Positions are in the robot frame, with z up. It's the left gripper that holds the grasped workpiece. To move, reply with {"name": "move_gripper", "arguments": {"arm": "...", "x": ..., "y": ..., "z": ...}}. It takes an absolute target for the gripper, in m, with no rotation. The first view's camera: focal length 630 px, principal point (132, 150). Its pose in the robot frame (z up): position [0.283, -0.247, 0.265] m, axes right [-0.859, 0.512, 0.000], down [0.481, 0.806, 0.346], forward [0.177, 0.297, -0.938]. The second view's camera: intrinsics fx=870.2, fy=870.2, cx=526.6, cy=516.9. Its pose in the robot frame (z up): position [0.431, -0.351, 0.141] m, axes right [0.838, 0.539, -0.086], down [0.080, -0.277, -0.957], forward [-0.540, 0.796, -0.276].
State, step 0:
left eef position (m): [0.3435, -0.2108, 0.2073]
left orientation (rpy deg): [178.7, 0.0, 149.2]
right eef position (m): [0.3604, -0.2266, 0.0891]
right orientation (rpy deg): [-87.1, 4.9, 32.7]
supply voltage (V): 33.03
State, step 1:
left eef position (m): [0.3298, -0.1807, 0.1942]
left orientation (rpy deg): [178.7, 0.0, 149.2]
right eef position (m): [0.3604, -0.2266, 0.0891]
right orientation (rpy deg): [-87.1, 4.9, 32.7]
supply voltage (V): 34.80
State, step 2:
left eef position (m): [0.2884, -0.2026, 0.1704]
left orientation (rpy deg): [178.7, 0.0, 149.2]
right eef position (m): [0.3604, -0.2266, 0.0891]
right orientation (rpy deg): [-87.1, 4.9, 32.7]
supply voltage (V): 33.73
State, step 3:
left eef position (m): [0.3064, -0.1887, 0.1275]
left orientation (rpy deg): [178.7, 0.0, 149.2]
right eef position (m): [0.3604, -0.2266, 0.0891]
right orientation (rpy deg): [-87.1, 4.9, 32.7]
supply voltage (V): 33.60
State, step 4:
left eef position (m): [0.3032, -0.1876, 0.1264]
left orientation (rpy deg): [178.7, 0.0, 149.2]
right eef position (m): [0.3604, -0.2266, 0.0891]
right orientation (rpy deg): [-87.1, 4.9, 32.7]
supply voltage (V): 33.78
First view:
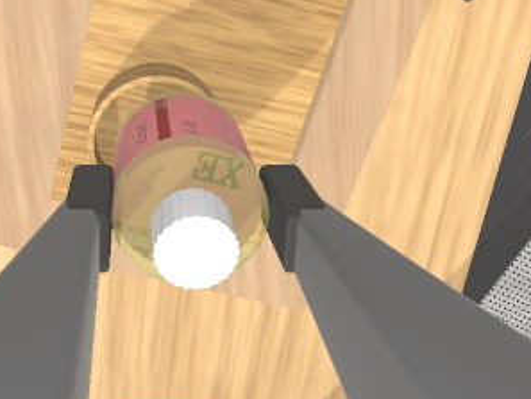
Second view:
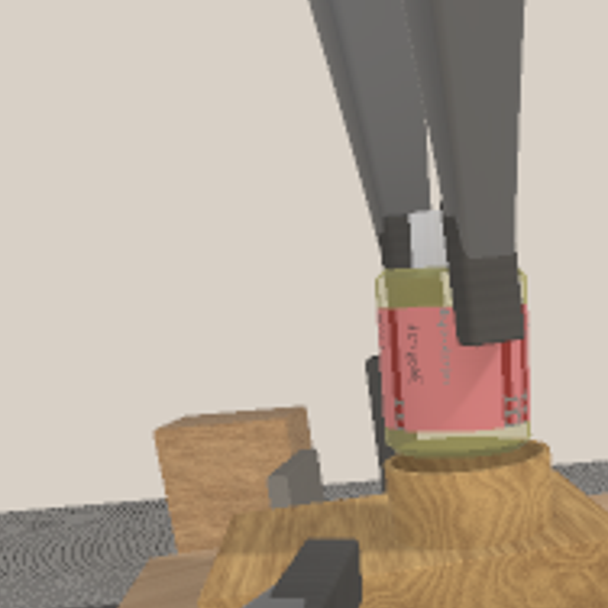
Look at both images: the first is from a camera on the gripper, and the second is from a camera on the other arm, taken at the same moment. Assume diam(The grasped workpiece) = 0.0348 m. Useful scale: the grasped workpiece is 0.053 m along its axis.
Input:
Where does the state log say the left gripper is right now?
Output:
[0.3032, -0.1876, 0.1264]
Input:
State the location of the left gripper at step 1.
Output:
[0.3298, -0.1807, 0.1942]
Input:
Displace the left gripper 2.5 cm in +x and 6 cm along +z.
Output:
{"name": "move_gripper", "arguments": {"arm": "left", "x": 0.3282, "y": -0.1876, "z": 0.1864}}
